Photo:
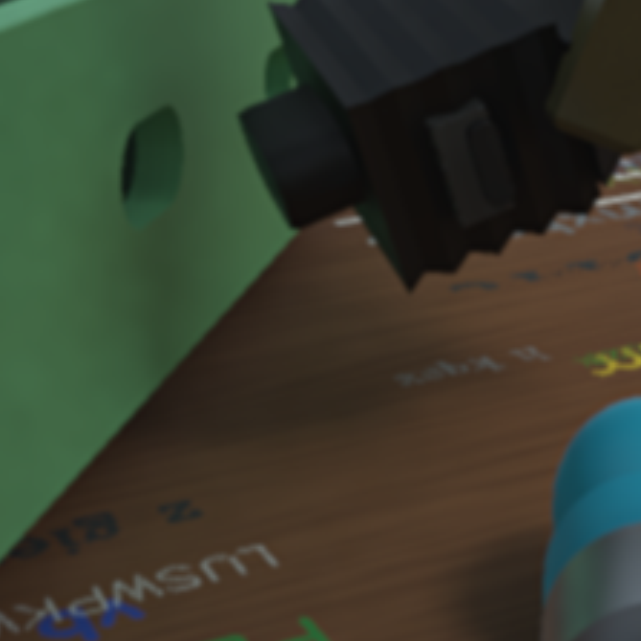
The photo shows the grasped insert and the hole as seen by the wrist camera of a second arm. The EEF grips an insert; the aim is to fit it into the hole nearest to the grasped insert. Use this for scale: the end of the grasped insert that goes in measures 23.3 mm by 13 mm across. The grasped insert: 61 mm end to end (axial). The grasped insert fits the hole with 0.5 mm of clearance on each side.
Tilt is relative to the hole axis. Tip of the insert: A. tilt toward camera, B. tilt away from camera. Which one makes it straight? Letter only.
B
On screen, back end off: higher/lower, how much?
Higher, 24°
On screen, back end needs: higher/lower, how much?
Lower, 24°
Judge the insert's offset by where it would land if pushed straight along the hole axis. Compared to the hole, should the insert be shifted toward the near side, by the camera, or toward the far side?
Toward the near side, 2 mm.
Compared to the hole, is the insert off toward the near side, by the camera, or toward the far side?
Toward the far side, 2 mm.
